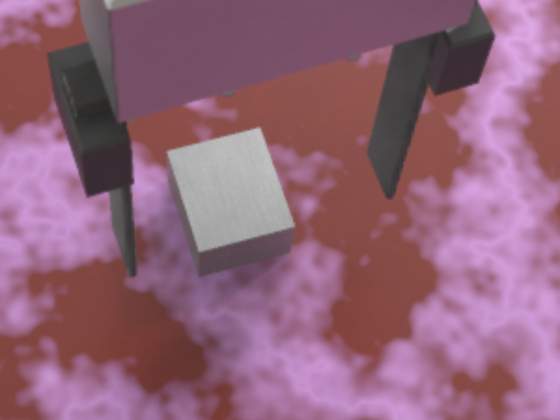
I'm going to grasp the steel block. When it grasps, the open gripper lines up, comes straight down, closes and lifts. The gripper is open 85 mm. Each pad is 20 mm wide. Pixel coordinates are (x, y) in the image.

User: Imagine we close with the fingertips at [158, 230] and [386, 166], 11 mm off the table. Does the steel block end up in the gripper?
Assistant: Yes
